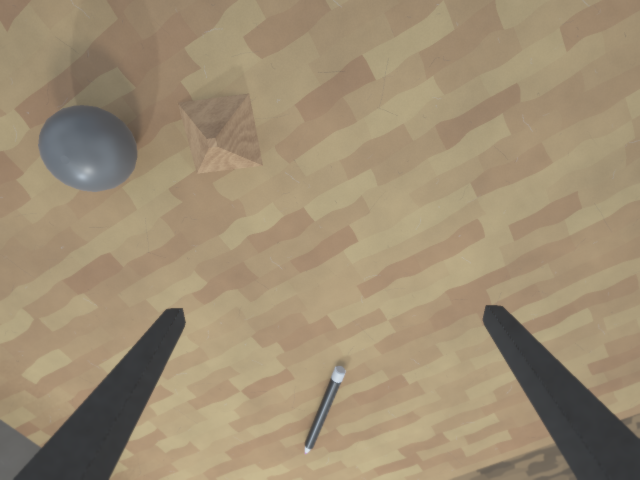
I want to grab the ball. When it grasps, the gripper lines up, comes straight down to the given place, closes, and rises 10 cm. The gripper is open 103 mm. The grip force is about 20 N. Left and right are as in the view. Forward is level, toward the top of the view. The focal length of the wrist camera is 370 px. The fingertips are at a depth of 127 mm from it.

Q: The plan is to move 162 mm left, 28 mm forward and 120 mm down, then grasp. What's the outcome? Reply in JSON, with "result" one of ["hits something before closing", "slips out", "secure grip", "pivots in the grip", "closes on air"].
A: {"result": "secure grip"}

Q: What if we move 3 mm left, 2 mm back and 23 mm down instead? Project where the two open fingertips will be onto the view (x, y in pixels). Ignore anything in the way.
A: [196, 283] and [452, 280]
